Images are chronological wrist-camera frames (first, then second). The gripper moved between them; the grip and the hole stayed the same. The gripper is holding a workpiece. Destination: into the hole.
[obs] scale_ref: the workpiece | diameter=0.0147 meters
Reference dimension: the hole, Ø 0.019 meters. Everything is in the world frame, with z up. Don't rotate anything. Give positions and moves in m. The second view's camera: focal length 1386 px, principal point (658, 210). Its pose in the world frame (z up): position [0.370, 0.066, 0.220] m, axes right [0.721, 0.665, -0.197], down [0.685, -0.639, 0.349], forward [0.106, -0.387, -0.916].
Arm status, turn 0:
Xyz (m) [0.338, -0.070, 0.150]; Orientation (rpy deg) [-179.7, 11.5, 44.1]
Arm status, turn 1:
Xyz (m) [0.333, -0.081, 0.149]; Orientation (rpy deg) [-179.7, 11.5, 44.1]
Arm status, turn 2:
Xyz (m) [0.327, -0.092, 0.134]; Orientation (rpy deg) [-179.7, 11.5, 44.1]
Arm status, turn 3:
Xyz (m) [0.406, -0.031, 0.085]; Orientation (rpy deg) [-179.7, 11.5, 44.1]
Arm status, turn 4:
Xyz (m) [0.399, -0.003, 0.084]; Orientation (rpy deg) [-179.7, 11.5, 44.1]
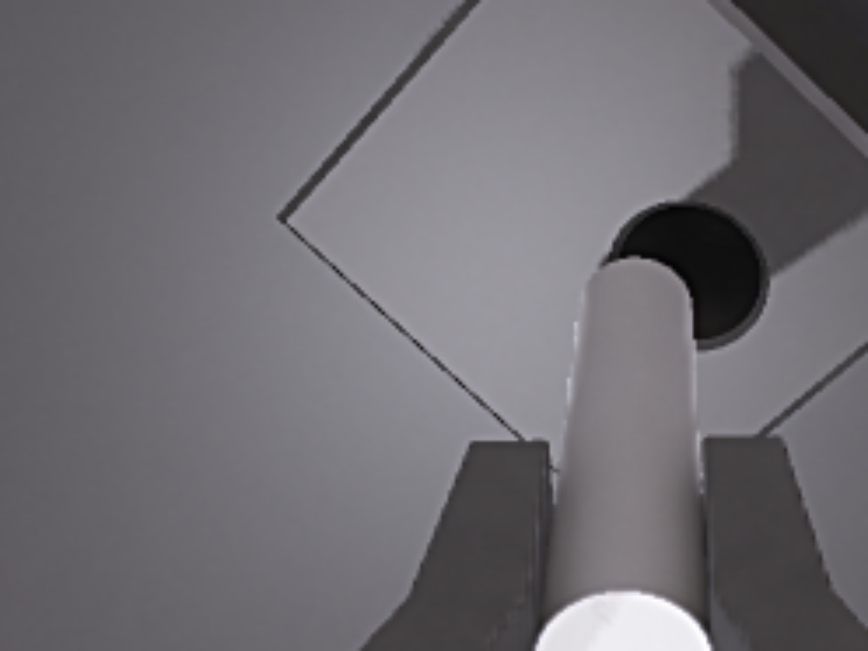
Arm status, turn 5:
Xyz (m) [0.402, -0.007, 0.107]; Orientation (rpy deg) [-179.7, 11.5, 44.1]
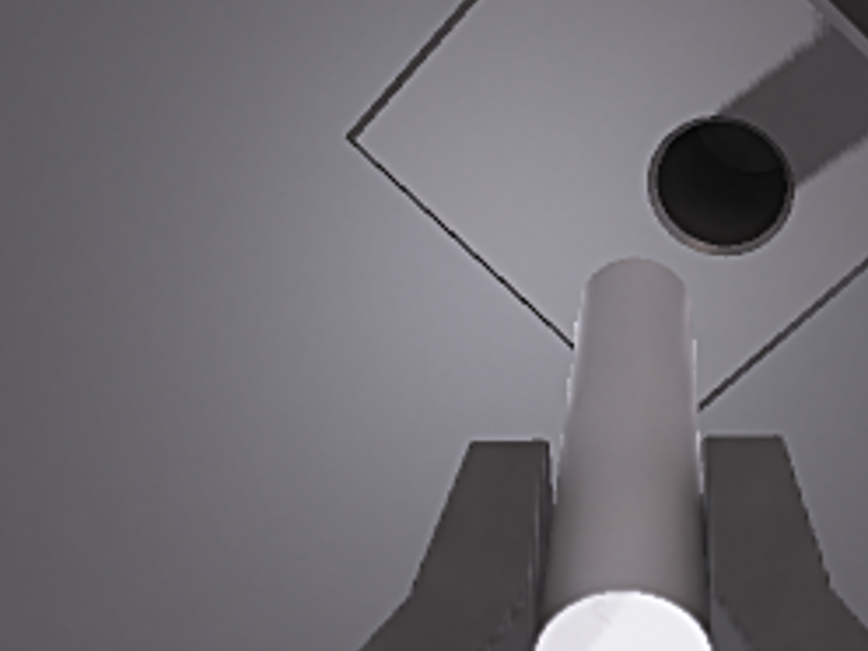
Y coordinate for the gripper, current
-0.007
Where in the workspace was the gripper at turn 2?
[0.327, -0.092, 0.134]
